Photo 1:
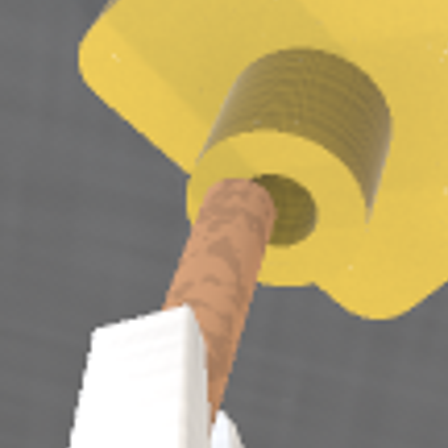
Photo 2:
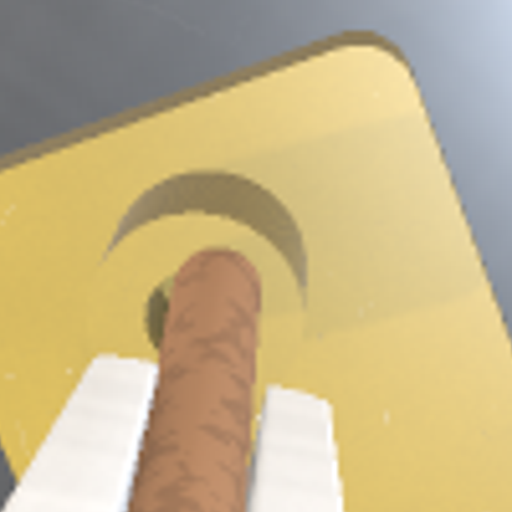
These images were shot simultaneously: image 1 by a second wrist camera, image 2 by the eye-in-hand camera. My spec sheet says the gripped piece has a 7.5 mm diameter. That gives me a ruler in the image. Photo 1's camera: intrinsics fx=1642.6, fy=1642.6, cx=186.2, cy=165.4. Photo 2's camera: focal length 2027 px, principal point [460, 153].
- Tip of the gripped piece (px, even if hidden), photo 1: [240, 205]
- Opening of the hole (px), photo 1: [275, 210]
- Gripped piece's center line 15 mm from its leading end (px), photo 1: [213, 286]
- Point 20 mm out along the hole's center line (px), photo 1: [232, 328]
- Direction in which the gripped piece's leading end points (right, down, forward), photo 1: [0.20, -0.48, 0.85]
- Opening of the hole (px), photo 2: [195, 318]
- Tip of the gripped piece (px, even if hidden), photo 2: [218, 286]
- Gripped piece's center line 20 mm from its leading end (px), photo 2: [206, 369]
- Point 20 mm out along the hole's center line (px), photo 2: [177, 390]
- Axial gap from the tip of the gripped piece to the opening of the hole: 0.3 mm
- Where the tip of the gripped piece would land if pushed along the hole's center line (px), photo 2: [218, 285]
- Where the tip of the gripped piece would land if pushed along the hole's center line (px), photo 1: [241, 203]

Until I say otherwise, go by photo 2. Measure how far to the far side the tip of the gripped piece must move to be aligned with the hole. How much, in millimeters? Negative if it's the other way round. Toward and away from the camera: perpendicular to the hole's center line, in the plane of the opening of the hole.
3.4

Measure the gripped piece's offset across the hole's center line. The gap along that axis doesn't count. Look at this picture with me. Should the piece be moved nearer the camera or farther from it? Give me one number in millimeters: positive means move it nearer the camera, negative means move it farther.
-3.4 mm

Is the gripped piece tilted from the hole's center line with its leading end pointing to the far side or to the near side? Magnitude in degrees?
3.2° to the near side

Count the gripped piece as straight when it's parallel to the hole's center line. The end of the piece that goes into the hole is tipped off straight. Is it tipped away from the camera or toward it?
toward

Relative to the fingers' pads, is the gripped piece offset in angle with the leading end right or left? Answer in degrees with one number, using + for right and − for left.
-1.5

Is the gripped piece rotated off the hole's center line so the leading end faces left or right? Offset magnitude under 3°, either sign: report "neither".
neither

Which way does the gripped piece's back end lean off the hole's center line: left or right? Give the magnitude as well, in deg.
1.6° right

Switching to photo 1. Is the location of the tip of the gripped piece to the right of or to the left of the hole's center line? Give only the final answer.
Left

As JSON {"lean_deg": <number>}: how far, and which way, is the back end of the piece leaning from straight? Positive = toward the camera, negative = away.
{"lean_deg": 3.1}

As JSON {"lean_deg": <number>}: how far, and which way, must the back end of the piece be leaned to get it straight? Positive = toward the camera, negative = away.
{"lean_deg": -3.1}
